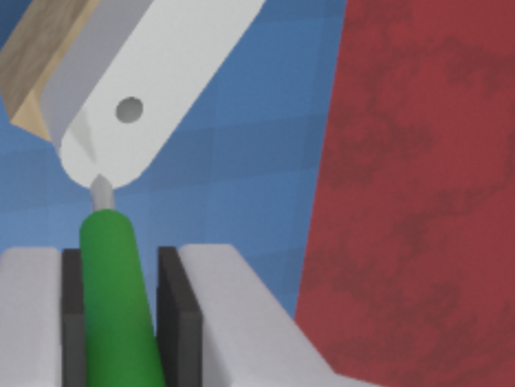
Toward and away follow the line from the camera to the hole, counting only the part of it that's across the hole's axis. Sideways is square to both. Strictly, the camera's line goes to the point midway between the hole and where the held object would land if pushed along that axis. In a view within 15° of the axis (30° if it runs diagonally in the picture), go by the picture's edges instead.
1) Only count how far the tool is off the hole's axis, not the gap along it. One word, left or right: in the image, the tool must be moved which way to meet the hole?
right

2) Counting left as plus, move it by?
-12 mm

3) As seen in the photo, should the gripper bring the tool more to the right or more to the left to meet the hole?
It should bring it more to the right.

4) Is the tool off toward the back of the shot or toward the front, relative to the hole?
Toward the back

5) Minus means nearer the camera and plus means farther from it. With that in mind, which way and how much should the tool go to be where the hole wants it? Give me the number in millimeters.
-8 mm

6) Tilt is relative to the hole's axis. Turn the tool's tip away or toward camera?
toward

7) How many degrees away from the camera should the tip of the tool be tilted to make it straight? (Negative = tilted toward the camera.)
-13°

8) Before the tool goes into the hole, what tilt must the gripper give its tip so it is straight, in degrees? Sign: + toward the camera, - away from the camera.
+13°

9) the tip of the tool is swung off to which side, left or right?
right
